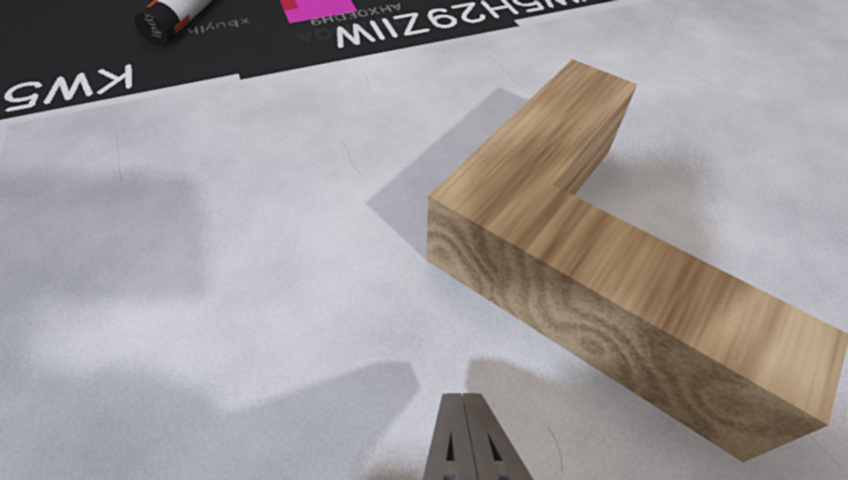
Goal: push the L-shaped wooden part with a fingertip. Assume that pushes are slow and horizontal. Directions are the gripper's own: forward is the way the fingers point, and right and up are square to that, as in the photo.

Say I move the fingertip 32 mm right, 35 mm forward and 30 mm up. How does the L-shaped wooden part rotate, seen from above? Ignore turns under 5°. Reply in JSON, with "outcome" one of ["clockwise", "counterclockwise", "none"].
{"outcome": "none"}

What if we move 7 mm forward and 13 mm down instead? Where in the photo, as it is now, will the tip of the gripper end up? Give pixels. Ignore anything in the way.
[457, 435]

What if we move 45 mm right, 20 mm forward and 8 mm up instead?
[625, 335]

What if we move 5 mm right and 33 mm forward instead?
[468, 343]

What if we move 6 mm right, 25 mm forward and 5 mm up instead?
[476, 338]

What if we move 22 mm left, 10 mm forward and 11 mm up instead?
[365, 341]

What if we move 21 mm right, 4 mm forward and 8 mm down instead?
[548, 428]

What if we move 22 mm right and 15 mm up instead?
[565, 343]
